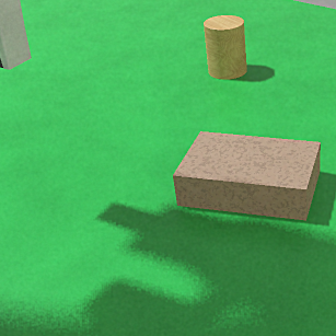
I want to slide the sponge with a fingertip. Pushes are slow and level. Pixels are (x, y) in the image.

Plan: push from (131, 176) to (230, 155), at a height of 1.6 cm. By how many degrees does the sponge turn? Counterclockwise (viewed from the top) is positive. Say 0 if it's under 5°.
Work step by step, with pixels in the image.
In the image, it goes mostly right.
The center of mass is at (250, 173).
The push's line passes above the center of mass.
Pushing right, above the center of mass, turns it clockwise.
Answer: -20
